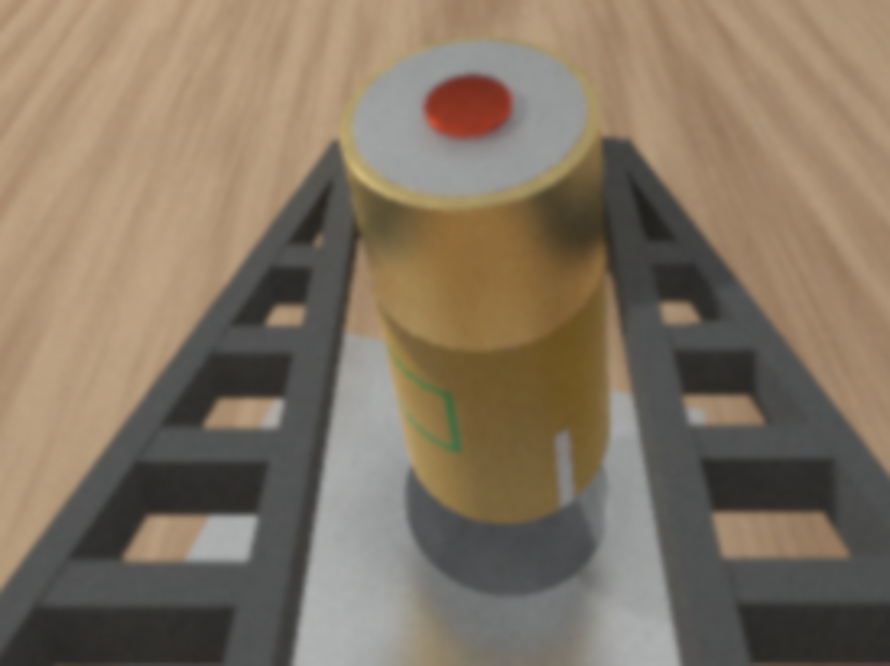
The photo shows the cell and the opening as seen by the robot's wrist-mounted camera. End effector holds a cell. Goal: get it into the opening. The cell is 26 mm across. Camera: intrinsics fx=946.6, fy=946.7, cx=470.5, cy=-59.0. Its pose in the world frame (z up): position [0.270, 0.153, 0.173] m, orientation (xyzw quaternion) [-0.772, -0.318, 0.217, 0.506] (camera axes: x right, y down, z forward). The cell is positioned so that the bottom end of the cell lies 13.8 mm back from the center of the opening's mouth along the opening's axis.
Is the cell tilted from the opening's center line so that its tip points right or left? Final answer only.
Right

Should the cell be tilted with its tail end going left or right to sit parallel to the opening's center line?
Right

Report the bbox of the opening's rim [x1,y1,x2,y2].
[404, 405, 610, 595]

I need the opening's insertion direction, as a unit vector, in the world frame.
[0.00, 0.00, -1.00]

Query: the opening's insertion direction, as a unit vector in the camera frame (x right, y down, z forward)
[0.01, 0.92, 0.39]

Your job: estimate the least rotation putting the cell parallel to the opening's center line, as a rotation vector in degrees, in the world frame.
[-8, -1, 0]

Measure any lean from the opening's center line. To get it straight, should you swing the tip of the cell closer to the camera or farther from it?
closer

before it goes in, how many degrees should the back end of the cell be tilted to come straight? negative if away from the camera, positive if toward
-7°

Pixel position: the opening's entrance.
(507, 491)

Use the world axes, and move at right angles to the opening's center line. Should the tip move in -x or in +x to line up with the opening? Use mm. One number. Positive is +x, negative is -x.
-0.3

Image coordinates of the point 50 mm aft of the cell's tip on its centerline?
(468, 110)

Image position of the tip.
(507, 419)

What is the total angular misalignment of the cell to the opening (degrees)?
8 degrees
